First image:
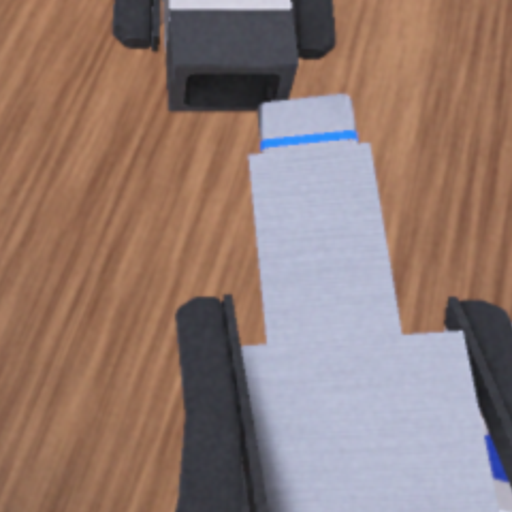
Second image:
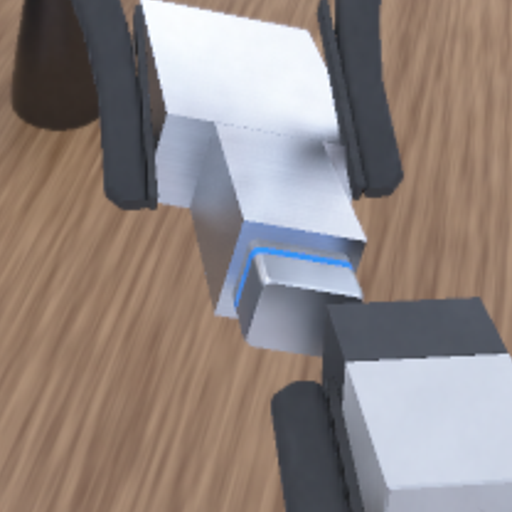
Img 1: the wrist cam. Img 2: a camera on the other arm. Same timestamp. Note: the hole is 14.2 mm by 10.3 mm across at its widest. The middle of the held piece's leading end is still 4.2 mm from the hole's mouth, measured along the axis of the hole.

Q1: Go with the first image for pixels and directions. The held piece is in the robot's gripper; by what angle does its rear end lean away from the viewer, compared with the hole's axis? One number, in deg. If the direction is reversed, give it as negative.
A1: 2.4

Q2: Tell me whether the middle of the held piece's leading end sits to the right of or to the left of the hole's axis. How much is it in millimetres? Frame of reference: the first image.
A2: 10.7 mm right

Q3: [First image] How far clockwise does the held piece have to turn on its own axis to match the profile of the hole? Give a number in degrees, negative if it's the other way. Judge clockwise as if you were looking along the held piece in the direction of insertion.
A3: 14.1

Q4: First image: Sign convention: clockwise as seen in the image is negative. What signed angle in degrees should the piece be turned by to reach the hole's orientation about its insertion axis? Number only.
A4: -14.1

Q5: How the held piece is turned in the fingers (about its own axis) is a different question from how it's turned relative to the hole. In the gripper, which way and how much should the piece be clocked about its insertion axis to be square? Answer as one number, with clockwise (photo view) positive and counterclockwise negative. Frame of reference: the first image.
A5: 14.9°

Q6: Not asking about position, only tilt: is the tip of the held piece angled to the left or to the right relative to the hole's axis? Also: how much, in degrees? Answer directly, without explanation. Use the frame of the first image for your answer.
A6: 0.0°
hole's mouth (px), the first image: (231, 90)
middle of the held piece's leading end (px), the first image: (305, 111)
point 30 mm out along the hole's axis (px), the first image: (249, 287)
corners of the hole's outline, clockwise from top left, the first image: (187, 73), (282, 73), (273, 106), (183, 106)
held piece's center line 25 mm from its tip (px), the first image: (328, 281)
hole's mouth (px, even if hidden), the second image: (397, 348)
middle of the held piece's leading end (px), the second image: (304, 321)
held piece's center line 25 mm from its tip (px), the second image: (267, 209)
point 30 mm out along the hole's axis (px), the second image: (340, 203)
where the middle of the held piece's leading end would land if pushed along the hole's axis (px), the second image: (311, 345)
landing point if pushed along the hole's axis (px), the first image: (302, 86)

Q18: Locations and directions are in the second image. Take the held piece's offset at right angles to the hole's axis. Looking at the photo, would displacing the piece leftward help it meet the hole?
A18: No
